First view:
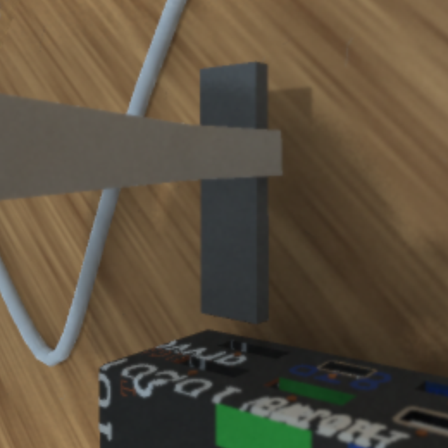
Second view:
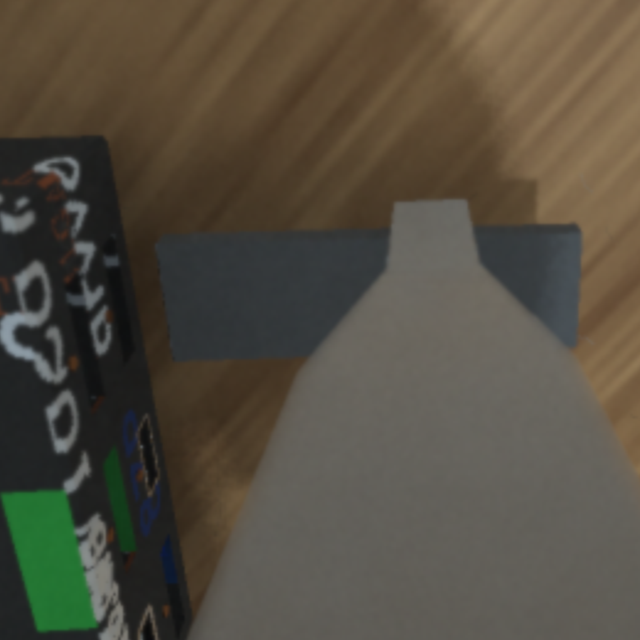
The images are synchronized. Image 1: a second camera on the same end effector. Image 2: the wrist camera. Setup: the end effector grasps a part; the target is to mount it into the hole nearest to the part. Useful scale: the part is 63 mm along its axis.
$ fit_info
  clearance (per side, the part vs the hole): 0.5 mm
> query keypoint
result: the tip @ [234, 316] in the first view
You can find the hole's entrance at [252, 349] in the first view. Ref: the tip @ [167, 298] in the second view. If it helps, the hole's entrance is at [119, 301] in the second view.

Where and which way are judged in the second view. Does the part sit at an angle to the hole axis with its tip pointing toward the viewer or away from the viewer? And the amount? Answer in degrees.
0°

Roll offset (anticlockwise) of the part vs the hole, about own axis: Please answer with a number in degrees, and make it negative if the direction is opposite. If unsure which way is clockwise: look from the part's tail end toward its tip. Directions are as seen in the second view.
0

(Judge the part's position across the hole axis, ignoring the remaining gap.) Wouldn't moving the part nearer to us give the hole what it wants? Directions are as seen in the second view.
No

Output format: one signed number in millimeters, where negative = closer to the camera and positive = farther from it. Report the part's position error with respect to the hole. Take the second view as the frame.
-4.7

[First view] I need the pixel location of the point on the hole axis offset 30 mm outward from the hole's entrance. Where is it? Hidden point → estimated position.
[250, 231]

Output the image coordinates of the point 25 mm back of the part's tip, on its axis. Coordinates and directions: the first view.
[233, 217]

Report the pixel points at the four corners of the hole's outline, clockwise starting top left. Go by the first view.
[216, 345], [231, 340], [290, 352], [276, 359]

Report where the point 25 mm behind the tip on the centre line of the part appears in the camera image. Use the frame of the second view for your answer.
[332, 293]

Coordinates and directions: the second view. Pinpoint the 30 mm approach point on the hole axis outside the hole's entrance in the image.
[310, 293]

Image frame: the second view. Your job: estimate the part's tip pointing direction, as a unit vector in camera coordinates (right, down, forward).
[-1.00, 0.03, -0.06]

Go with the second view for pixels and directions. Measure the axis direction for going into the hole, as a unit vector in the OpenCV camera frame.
[-1.00, 0.04, -0.05]

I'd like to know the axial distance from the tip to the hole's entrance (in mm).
9.0

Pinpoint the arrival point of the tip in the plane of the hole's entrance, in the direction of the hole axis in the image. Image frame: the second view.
[107, 301]

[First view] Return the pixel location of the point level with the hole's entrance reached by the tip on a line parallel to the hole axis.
[234, 352]

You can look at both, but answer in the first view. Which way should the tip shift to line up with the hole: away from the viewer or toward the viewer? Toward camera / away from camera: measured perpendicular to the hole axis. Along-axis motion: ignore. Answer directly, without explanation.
Away

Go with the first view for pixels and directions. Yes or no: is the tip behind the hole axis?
No
